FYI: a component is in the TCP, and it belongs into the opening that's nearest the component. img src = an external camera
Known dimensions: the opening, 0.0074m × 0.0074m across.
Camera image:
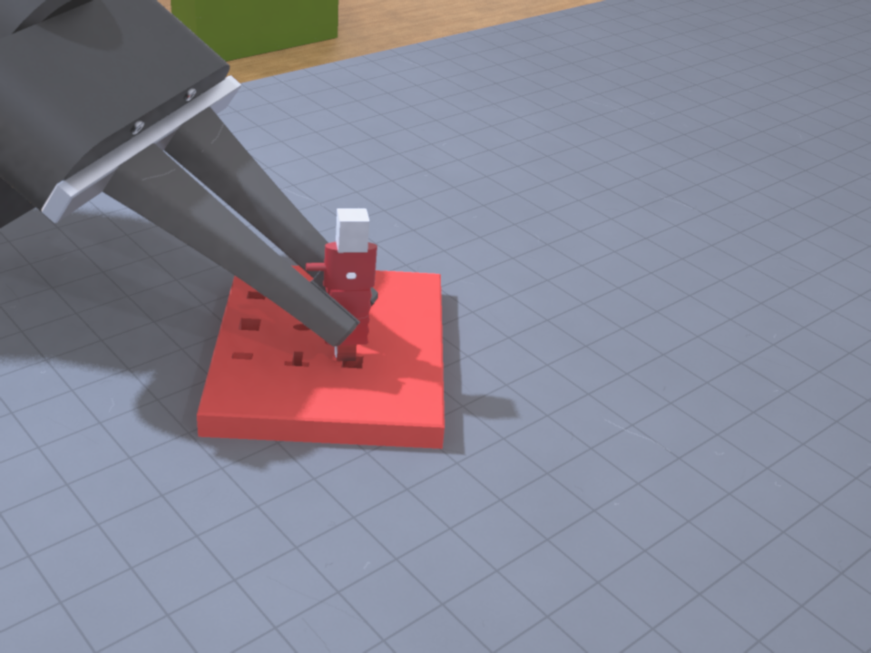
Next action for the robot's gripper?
Swing the component's upper end 2° nearer to the camera, pivoting on its bottom. Roll it 9° clockwise, as seen from its upper end. Move the component 2.7 mm to the right and 1.9 mm nearer to the camera. Then slide it straight in.

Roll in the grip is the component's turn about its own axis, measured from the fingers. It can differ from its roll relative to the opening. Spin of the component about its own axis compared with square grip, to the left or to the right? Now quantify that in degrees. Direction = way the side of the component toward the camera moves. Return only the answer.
Right, 28°

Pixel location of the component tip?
(345, 355)

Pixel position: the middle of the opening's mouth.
(352, 361)

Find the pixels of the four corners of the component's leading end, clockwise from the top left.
(334, 350), (353, 350), (355, 361), (336, 361)

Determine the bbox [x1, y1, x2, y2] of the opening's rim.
[341, 354, 363, 368]

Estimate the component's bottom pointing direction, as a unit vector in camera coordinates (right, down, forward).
[-0.09, 0.84, 0.53]

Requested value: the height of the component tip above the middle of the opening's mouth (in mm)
1.0 mm

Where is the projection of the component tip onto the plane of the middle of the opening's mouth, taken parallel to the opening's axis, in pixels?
(345, 358)
